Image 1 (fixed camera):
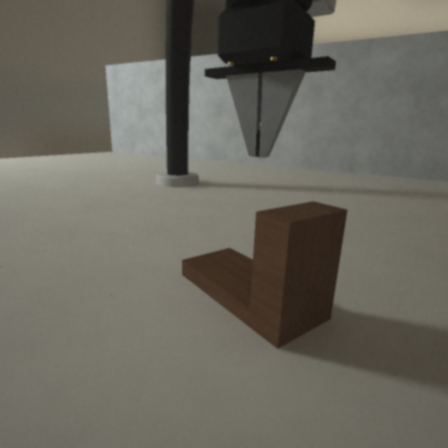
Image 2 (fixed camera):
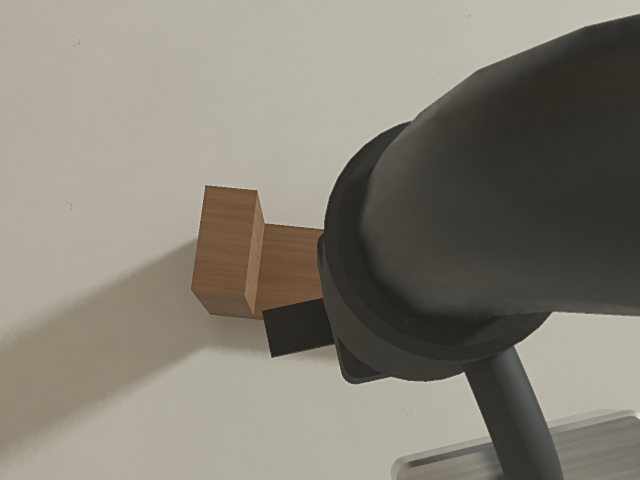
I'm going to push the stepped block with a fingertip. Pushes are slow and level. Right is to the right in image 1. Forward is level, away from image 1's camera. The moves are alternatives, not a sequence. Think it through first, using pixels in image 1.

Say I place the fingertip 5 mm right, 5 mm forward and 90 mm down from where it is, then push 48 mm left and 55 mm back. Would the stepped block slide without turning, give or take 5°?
Center of mass: [270, 274]
Path: [257, 258] to [200, 286]
Looking along the push, its line passes 47 mm right of the center of mass.
Pushing on the right turns it counterclockwise.
Answer: No

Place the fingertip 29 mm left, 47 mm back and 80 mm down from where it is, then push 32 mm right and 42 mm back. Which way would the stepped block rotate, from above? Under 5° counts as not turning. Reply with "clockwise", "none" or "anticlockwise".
Center of mass: [270, 274]
Path: [219, 272] to [270, 305]
Looking along the push, its line passes 15 mm right of the center of mass.
Pushing on the right turns it counterclockwise.
Answer: anticlockwise
